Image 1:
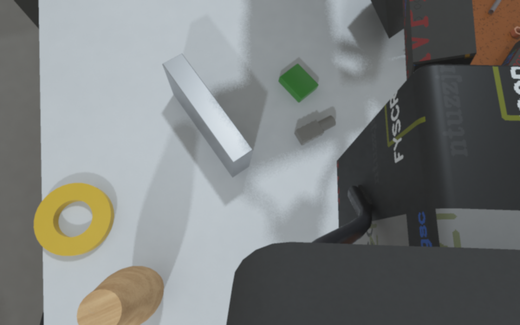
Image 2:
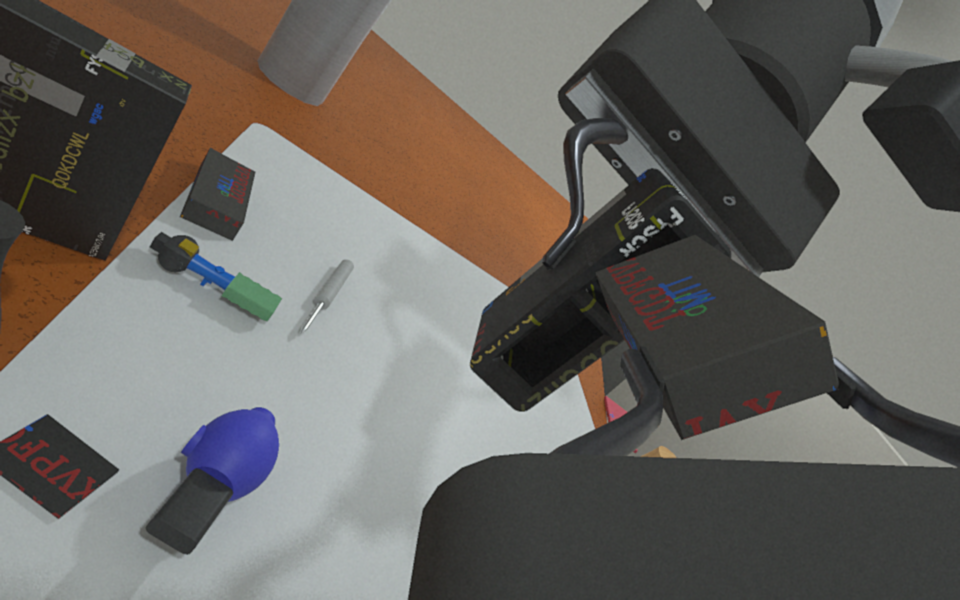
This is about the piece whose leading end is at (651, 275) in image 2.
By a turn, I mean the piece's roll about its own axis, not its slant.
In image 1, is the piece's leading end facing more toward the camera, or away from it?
Toward
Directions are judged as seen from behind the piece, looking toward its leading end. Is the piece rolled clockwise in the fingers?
No
